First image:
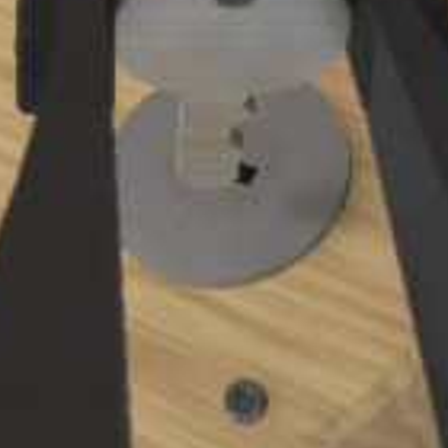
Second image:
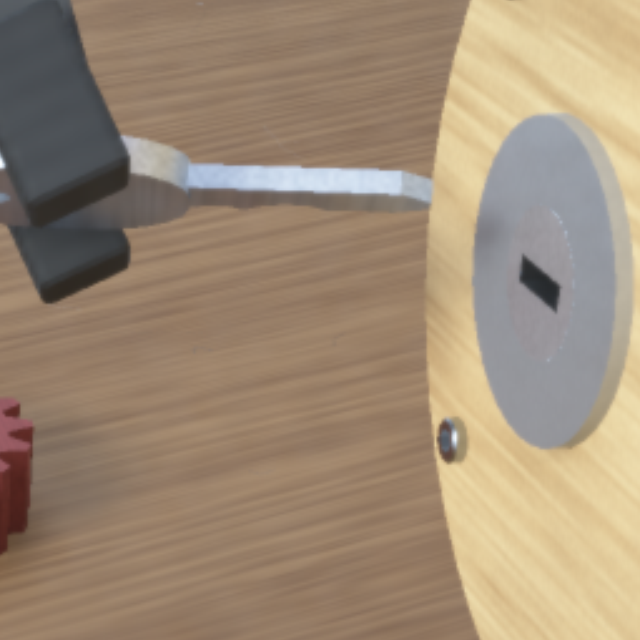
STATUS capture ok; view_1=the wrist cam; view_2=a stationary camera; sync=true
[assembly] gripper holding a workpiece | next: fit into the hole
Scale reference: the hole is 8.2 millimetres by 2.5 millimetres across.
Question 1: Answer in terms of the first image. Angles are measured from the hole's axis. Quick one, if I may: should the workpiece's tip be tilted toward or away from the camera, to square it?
Toward
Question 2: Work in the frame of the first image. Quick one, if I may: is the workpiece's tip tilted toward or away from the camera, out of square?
Away
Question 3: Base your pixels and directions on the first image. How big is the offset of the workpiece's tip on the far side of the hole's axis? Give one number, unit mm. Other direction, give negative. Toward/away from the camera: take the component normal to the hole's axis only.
-8.3
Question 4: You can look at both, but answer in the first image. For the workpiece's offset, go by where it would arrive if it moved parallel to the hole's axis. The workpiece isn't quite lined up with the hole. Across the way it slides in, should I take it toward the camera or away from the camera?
away
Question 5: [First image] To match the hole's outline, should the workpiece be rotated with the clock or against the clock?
with
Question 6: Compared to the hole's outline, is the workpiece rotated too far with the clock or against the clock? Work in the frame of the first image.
against
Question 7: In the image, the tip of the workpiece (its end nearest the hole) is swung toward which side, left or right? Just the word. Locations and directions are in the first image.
left
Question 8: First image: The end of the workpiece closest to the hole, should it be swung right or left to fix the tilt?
It should be swung right.
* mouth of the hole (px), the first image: [223, 165]
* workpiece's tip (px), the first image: [210, 180]
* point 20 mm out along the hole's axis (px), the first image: [184, 56]
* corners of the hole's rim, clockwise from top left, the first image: [199, 145], [259, 168], [248, 186], [188, 162]
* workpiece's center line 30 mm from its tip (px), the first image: [228, 34]
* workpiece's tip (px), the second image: [431, 194]
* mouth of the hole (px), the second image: [539, 283]
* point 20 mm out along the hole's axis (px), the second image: [326, 296]
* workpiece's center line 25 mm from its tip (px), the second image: [147, 185]
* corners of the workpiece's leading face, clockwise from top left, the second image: [433, 179], [431, 203], [428, 209], [430, 186]
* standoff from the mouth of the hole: 9.3 mm
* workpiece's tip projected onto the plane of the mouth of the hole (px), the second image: [529, 189]
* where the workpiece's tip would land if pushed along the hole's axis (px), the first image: [228, 229]
